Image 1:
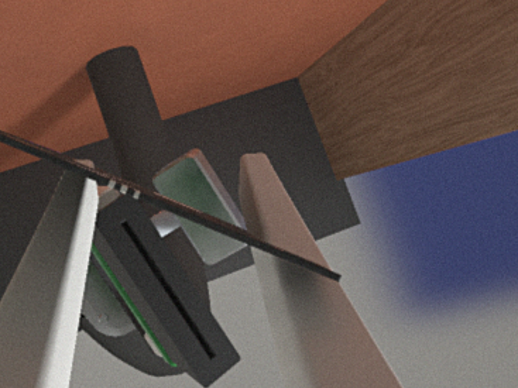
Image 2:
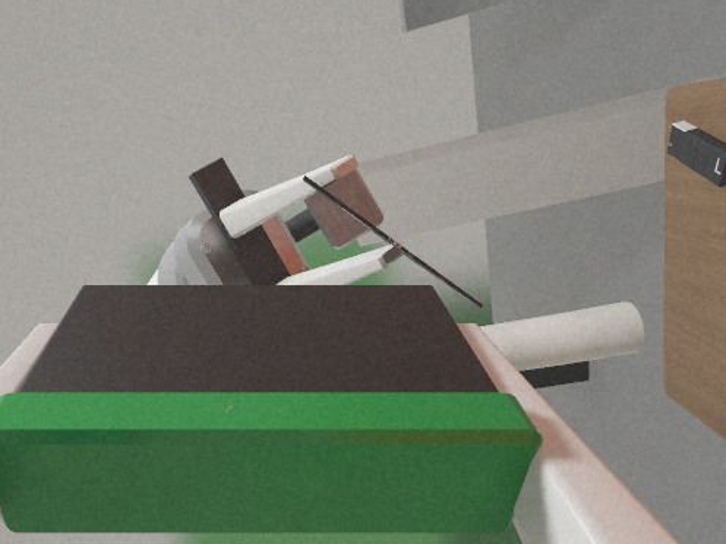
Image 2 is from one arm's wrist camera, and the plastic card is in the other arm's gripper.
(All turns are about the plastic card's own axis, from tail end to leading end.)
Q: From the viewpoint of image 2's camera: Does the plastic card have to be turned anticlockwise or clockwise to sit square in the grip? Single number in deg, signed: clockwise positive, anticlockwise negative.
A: 25
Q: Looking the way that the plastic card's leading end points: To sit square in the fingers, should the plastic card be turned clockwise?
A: No
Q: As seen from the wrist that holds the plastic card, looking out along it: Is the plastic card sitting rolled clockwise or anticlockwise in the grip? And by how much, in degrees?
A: 25° clockwise
